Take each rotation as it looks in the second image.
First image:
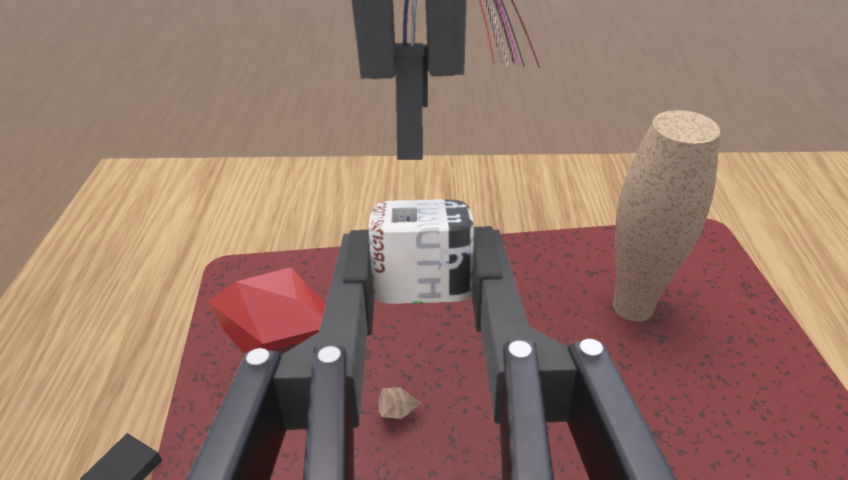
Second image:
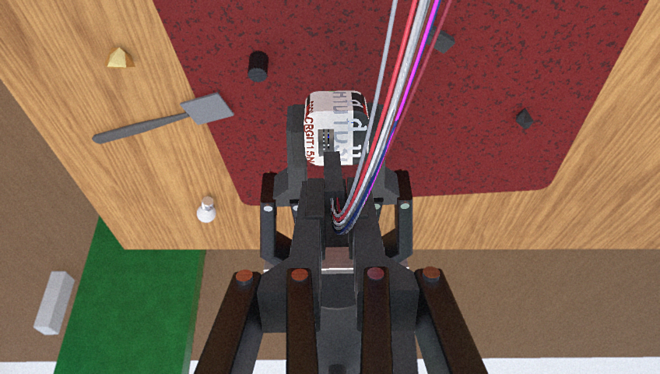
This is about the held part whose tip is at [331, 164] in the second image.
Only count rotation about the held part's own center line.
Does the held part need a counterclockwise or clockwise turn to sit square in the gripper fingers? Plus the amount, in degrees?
0.0 degrees
